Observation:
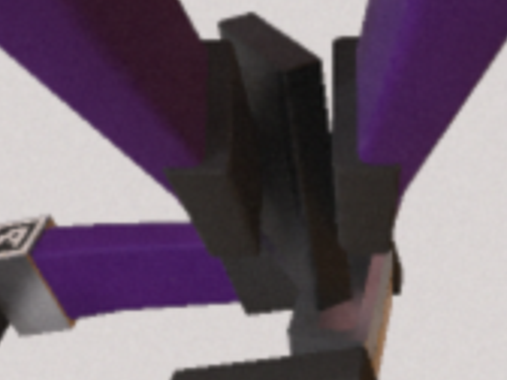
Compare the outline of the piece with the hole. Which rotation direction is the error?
Counterclockwise
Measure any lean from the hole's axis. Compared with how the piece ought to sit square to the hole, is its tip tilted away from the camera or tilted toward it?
Toward it
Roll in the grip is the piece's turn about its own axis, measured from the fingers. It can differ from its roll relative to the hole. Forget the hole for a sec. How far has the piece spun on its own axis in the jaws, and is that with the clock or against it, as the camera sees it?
27.3 degrees against the clock
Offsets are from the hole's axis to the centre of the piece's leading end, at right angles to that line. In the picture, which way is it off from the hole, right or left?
left
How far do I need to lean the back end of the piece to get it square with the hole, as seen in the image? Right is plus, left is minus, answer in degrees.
3.3°
